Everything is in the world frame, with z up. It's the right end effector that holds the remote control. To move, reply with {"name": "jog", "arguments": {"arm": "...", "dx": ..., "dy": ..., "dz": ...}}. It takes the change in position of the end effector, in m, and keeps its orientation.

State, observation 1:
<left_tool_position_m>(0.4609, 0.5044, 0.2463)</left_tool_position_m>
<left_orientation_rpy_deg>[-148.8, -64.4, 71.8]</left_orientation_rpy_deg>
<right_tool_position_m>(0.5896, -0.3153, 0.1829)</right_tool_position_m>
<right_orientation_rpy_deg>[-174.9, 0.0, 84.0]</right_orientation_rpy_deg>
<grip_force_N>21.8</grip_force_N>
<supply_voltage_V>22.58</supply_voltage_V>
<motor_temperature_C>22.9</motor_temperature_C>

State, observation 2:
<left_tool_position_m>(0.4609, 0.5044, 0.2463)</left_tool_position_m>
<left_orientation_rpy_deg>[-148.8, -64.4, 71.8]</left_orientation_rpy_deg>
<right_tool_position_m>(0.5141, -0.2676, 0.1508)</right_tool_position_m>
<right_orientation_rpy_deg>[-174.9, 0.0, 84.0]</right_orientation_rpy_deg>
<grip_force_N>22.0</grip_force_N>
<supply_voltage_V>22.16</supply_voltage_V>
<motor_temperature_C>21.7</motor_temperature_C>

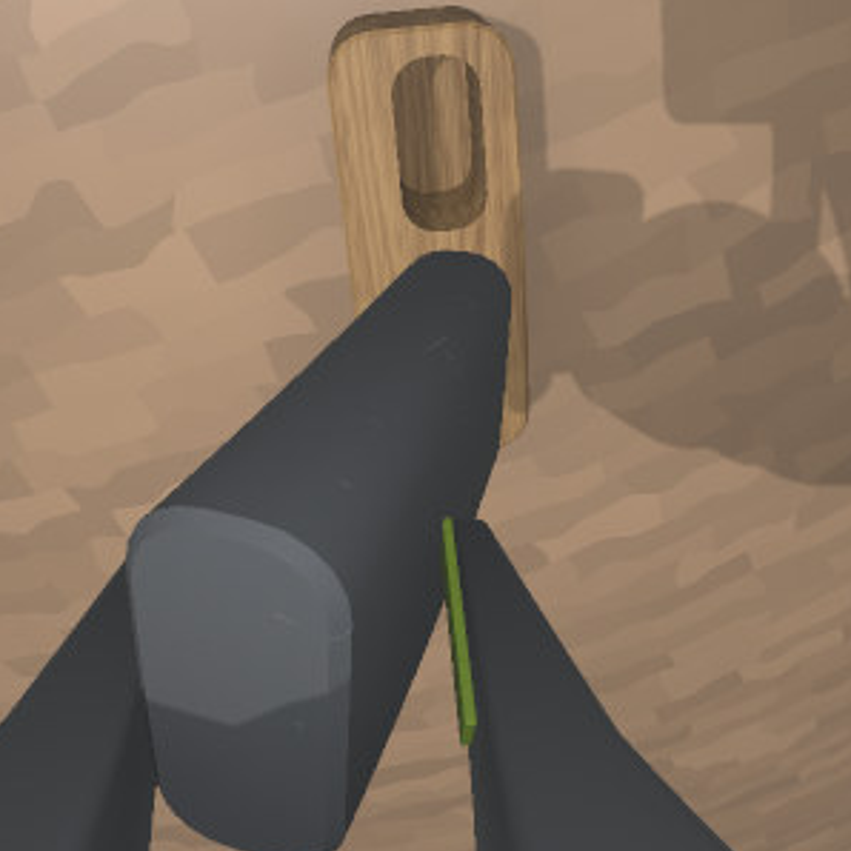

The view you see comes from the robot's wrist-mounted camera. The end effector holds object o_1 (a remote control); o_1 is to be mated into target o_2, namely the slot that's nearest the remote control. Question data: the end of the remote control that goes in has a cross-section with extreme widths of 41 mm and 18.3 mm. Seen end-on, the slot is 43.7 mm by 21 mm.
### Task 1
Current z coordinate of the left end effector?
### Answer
0.2463

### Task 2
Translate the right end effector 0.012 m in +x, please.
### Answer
{"name": "jog", "arguments": {"arm": "right", "dx": 0.0120, "dy": 0.0000, "dz": 0.0000}}
